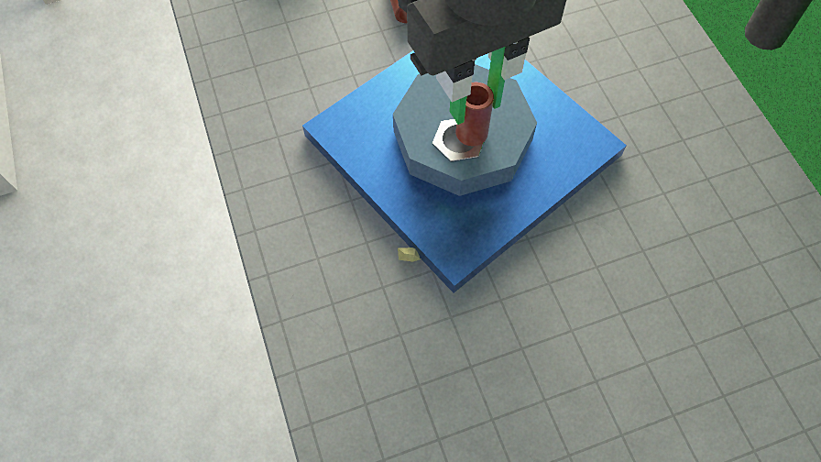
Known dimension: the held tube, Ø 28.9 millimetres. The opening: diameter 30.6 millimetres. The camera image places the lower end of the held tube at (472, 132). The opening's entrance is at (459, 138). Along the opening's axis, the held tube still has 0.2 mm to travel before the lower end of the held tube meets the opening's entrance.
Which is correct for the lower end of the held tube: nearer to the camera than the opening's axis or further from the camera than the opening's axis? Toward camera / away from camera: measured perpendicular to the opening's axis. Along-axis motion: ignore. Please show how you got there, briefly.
Tip at (472, 132), opening at (459, 138)
Gap along the axis ≈ 0.2 mm
Pushed straight in, it lands at (472, 132)
Its miss has a component of 7.1 px further from the camera
Scale that way ≈ 0.94 px/mm
Offset = 7.1 / 0.94 = 7.6 mm
Answer: Further
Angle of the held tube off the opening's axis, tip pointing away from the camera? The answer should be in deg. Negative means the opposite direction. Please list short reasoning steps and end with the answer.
If it were straight, the held tube would be seen about 35° from end-on
It's seen about 35° from end-on
Its upper end leans 35 - 35 = 0°
Answer: 0
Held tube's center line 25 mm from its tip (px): (474, 115)
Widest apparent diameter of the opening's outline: 34 px
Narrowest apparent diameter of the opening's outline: 28 px
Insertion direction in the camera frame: [0.01, 0.44, 0.90]
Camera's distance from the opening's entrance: 64.0 cm
